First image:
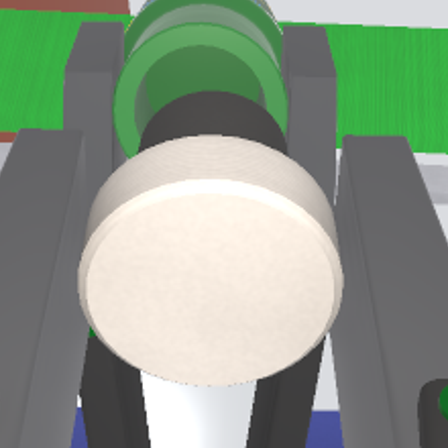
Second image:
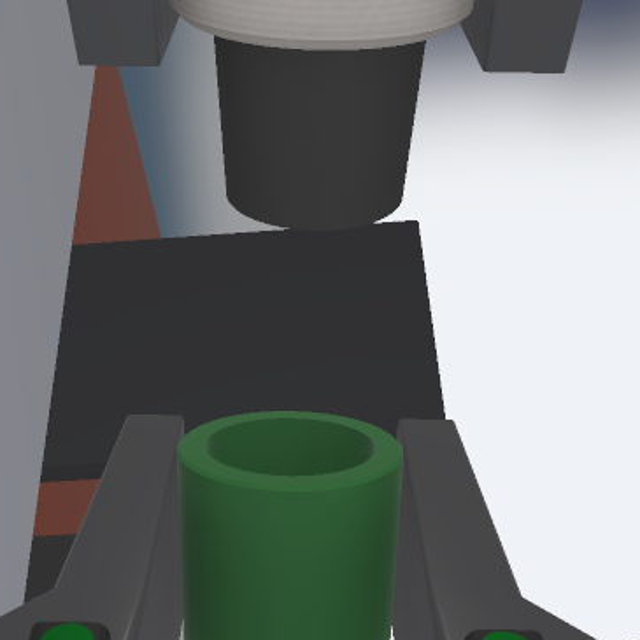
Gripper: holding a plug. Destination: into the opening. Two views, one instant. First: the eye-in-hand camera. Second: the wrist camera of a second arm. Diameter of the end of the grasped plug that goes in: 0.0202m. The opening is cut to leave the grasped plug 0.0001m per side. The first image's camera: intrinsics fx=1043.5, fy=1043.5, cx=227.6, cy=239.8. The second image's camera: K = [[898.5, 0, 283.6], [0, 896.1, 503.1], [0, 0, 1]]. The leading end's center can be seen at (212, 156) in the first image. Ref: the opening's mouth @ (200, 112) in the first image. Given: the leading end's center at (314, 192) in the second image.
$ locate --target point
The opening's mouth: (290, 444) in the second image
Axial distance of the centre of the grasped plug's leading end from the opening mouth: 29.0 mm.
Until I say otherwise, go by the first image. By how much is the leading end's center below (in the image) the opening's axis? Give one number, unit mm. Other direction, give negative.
0
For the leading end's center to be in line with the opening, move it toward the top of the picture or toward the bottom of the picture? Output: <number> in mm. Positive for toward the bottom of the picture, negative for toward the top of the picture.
0
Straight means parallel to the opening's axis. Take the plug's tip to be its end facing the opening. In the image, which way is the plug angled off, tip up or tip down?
Tip up
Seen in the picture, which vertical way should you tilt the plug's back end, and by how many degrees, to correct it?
Up, 18°
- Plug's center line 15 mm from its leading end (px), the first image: (211, 224)
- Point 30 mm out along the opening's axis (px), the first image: (196, 157)
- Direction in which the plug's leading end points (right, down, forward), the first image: [0.00, -0.59, 0.81]
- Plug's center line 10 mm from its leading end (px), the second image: (317, 95)
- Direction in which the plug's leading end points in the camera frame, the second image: [-0.01, 0.75, 0.67]
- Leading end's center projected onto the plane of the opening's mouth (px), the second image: (307, 445)
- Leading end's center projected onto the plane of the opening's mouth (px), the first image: (213, 112)
